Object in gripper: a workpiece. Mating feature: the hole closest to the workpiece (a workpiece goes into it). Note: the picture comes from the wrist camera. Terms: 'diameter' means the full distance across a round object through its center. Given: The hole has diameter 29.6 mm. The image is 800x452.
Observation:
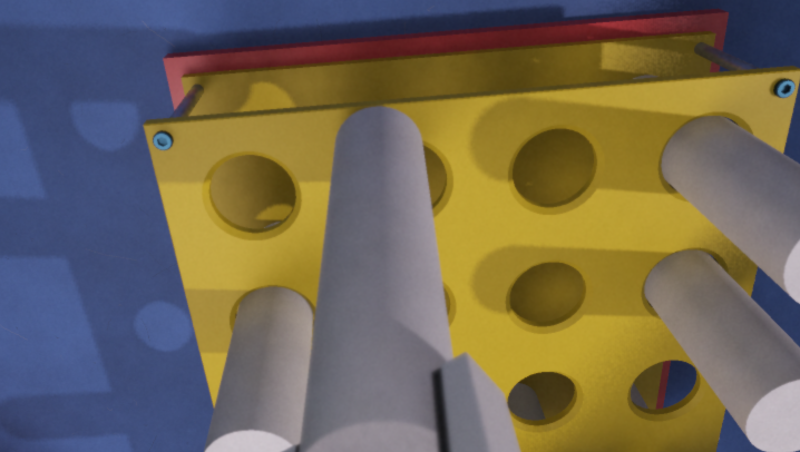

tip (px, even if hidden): (378, 146)
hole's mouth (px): (404, 184)
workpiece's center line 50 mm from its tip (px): (379, 228)
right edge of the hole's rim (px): (447, 177)
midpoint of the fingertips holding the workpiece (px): (385, 426)
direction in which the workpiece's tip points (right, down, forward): [-0.01, -0.54, 0.84]
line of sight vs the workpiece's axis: 25 degrees
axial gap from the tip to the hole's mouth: 3.5 mm
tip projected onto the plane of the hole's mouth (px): (378, 142)
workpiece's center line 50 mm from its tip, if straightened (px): (387, 214)

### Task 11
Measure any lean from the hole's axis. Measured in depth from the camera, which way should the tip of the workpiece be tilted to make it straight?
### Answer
Away from the camera

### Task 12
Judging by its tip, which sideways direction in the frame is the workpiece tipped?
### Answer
Right

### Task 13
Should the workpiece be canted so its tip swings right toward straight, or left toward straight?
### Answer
Left

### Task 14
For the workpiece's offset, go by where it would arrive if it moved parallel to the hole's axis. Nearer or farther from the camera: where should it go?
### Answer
farther

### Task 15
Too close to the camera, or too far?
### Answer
Too close.

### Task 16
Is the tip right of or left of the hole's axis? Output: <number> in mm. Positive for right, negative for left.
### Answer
-6.5
